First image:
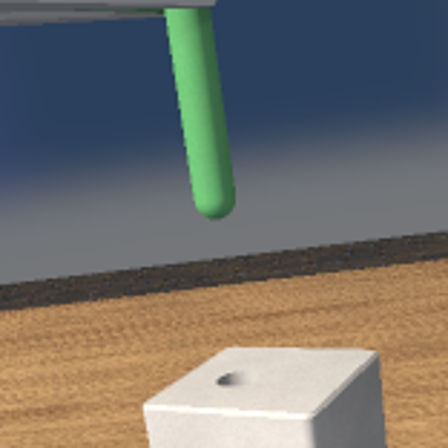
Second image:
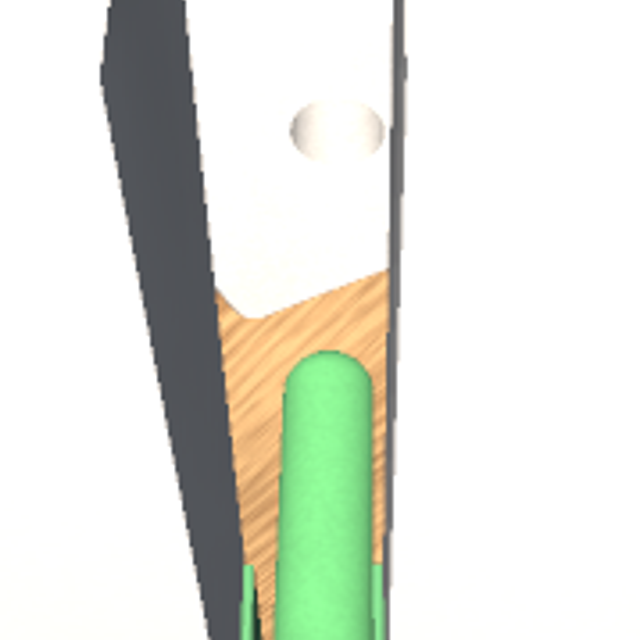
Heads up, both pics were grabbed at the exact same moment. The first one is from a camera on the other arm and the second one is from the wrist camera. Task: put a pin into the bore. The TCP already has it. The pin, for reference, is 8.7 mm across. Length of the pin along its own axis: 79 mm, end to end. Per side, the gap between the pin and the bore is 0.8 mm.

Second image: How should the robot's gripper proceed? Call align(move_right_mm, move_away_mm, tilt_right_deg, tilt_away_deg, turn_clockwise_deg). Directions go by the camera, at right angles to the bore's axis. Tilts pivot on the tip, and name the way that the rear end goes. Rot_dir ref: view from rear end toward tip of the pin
align(0.4, -0.5, 0, 0, 0)
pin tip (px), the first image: (218, 218)
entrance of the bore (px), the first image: (238, 378)
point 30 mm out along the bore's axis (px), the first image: (219, 245)
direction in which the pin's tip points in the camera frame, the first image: [0.13, 0.92, 0.37]
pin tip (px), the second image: (329, 362)
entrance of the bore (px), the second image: (337, 131)
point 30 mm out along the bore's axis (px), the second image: (334, 319)
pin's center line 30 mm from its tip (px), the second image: (323, 608)
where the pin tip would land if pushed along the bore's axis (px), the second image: (333, 135)
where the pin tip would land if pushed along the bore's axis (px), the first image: (241, 378)
